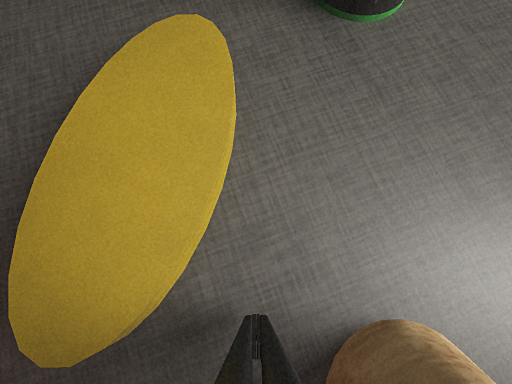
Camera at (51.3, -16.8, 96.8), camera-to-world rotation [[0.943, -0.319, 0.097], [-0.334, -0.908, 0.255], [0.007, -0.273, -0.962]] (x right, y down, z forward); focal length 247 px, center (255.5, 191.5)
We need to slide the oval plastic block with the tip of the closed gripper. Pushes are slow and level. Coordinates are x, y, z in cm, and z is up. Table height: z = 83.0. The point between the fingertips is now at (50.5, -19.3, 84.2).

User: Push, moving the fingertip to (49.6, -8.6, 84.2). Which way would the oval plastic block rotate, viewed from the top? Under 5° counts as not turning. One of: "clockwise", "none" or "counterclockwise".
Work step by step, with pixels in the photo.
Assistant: The push goes from (256, 320) to (178, 131).
In the photo, it goes mostly up.
The center of mass is at (143, 162).
The push's line passes right of the center of mass.
Pushing up, right of the center of mass, turns it counterclockwise.
Answer: counterclockwise
